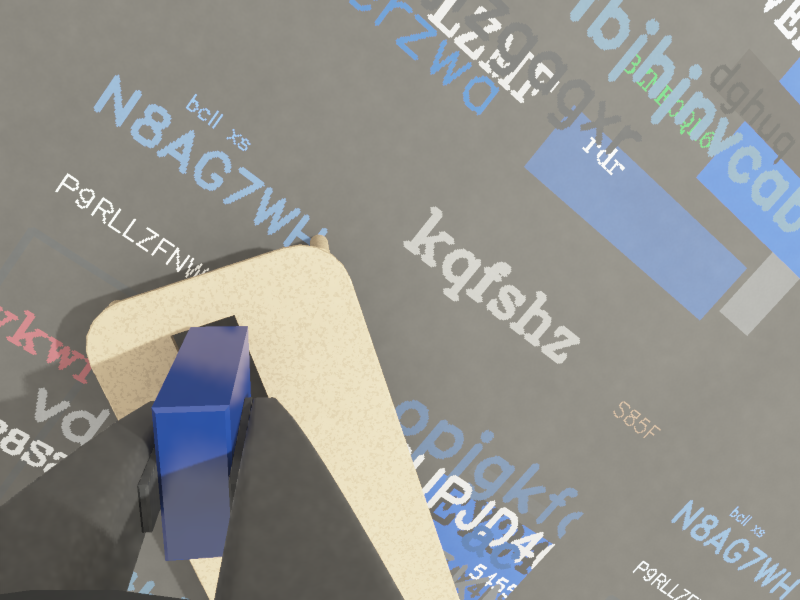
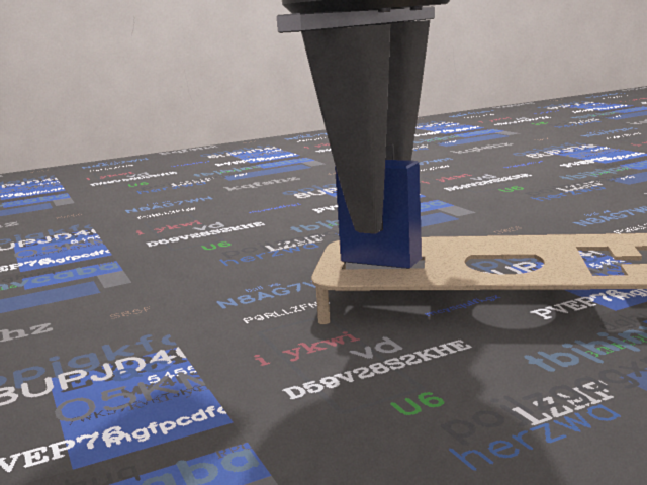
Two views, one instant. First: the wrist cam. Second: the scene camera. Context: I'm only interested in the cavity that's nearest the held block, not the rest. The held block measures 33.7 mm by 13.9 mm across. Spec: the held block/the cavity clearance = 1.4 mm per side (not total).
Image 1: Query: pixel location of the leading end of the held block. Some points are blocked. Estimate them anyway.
(223, 387)

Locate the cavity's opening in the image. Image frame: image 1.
(229, 387)

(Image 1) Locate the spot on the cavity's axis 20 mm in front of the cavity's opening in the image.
(220, 424)

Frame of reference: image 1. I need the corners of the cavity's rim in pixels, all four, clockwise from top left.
(170, 335), (234, 314), (284, 435), (224, 456)

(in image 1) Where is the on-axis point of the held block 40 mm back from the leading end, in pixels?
(199, 473)

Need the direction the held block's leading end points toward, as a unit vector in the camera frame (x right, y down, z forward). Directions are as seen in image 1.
[-0.14, -0.30, 0.94]

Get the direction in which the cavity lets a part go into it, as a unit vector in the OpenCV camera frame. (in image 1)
[-0.14, -0.30, 0.94]

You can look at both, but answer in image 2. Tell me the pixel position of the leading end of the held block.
(380, 261)

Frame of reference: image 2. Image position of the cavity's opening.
(383, 262)

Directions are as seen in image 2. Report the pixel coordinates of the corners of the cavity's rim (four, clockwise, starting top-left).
(345, 257), (425, 256), (424, 268), (341, 269)

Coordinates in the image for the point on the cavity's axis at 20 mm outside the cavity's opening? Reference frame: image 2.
(382, 219)

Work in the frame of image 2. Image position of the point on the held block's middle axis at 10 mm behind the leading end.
(379, 239)

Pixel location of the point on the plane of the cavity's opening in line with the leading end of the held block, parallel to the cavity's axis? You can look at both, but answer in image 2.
(381, 263)

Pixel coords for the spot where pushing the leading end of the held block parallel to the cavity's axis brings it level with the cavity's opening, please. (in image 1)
(223, 385)

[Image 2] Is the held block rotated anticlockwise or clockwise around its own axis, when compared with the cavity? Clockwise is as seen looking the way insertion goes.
clockwise

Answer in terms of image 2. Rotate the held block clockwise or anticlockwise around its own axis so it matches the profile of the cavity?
anticlockwise

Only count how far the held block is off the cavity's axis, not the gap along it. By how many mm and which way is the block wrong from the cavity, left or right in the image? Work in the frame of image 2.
1.3 mm left

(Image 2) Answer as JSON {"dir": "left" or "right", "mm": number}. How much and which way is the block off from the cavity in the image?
{"dir": "left", "mm": 1.3}

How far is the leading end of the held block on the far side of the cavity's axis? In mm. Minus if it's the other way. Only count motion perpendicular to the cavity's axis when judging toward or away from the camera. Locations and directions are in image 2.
-1.0
